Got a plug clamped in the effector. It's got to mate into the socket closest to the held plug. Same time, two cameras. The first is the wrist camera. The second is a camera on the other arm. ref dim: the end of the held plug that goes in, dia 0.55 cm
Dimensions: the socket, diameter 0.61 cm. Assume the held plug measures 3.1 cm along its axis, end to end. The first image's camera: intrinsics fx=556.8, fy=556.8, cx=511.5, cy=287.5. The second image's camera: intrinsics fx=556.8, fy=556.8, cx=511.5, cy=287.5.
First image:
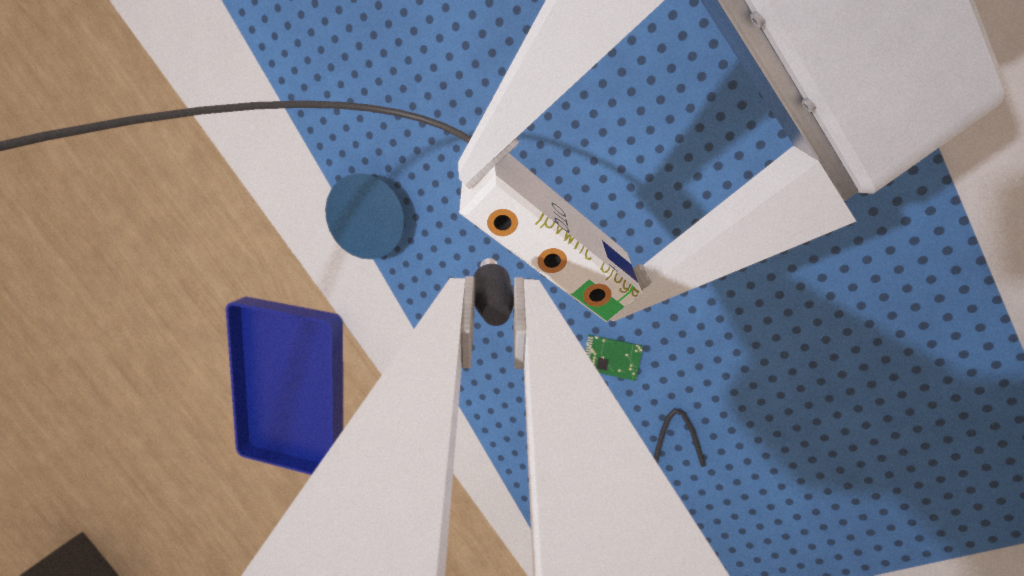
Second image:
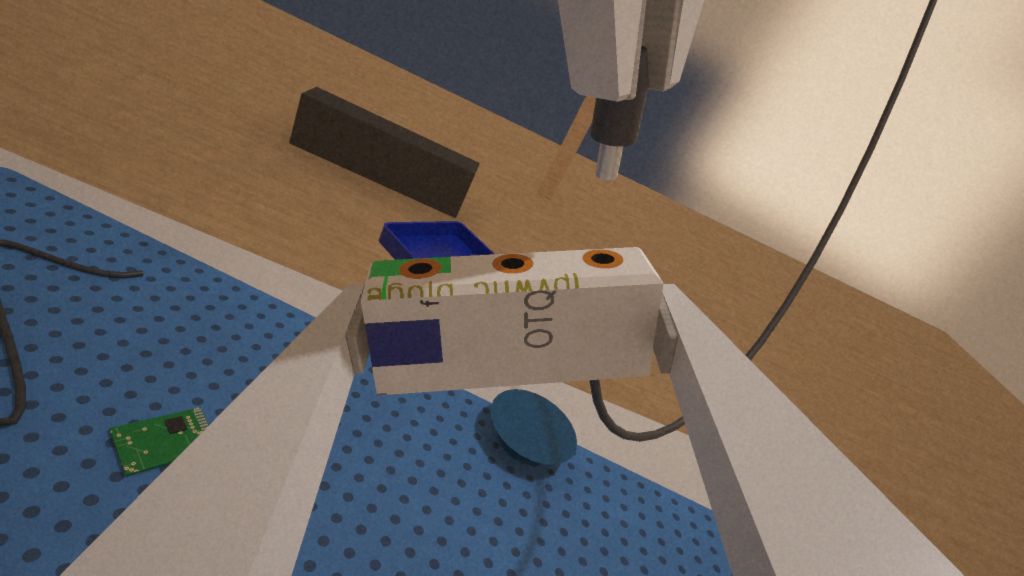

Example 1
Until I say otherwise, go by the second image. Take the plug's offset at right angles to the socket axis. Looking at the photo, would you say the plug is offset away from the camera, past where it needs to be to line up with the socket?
Yes

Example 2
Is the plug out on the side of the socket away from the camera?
Yes

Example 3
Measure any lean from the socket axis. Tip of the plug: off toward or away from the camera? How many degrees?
Away, 8°

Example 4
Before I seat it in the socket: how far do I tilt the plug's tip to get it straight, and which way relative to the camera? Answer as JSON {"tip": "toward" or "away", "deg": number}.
{"tip": "toward", "deg": 8}

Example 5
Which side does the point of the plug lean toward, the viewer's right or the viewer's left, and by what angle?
The viewer's left, 6°

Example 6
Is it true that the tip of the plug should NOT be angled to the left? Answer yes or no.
yes

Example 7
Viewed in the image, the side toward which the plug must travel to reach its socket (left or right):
Right

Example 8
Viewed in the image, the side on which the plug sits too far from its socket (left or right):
Left

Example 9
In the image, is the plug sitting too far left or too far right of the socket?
Left
